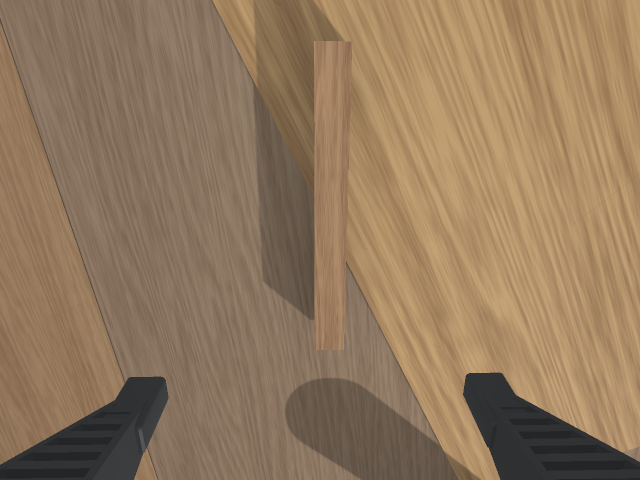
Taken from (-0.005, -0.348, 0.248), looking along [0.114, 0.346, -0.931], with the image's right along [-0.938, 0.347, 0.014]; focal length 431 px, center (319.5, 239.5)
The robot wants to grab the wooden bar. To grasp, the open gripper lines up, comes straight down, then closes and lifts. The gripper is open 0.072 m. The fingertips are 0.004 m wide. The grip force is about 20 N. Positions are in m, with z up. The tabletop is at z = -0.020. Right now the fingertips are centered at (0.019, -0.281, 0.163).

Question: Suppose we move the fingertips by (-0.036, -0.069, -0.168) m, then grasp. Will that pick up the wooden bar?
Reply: Yes

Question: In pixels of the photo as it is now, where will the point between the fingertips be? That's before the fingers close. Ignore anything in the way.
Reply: (332, 58)

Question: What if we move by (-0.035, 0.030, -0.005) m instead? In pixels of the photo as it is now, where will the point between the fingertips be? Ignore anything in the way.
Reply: (477, 420)

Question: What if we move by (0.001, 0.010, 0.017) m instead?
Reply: (330, 474)

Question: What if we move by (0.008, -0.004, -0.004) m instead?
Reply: (282, 373)

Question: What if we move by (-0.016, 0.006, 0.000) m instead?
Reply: (386, 385)

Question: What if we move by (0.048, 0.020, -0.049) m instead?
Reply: (214, 375)

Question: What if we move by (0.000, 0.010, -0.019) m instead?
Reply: (328, 368)

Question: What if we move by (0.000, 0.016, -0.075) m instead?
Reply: (329, 293)

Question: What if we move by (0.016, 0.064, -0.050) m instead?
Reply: (332, 433)
